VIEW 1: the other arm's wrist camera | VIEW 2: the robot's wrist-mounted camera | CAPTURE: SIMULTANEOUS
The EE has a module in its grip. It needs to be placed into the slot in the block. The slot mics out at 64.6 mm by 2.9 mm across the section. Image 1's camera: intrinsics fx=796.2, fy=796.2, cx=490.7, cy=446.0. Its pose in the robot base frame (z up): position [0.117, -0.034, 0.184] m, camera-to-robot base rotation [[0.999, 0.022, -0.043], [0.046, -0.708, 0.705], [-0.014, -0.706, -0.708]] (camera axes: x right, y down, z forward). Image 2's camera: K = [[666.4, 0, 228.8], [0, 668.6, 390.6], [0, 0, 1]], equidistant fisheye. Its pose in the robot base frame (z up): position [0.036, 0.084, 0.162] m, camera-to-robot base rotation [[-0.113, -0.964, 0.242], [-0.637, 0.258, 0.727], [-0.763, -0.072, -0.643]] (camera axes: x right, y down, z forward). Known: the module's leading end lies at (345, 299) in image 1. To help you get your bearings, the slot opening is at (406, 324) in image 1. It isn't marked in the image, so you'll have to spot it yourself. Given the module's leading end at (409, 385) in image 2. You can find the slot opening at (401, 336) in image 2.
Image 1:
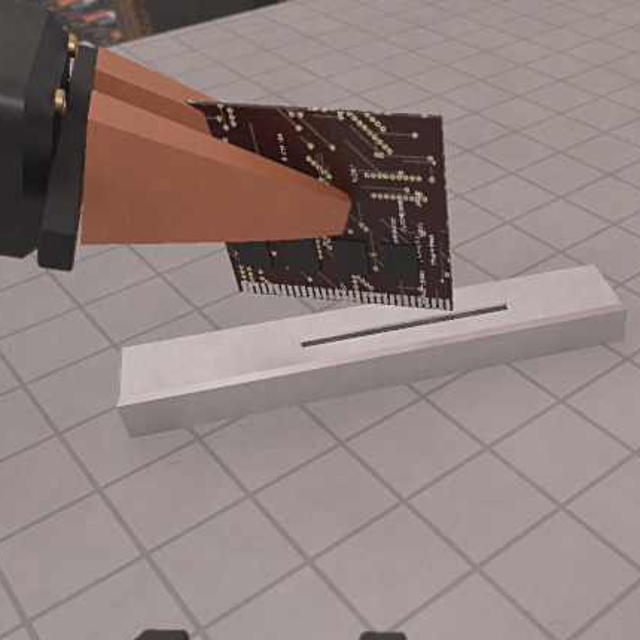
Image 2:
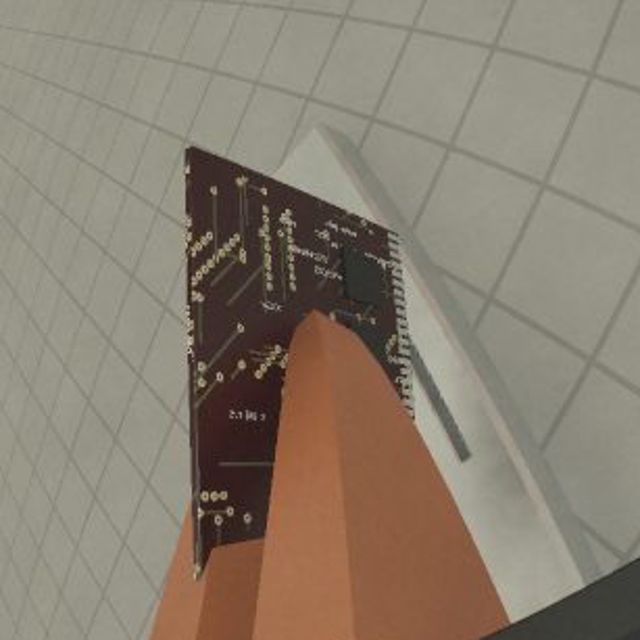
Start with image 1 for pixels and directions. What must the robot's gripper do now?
Roll the module 26° anticlockwise, as seen from its back end. Move the module 17.0 mm to the right and 5.8 mm away from the viewer. Then slide it straight in.
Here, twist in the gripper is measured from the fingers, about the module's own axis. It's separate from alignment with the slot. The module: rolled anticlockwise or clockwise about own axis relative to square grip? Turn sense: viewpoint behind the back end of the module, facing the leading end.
Clockwise
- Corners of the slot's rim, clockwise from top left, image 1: (300, 340), (505, 303), (508, 308), (302, 346)
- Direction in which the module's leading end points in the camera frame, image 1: [0.01, 0.68, 0.73]
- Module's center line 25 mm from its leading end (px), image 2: (330, 372)
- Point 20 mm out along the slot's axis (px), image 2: (346, 324)
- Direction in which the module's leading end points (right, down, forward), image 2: [0.74, 0.08, 0.67]
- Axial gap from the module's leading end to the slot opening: 15.2 mm
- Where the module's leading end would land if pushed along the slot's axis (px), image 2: (448, 390)
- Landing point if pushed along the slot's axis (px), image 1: (352, 342)
